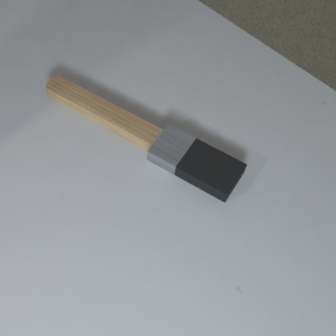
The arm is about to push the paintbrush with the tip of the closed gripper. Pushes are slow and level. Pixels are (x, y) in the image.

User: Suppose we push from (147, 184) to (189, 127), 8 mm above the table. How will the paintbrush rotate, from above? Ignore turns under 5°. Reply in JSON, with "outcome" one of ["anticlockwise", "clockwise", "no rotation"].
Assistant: {"outcome": "anticlockwise"}
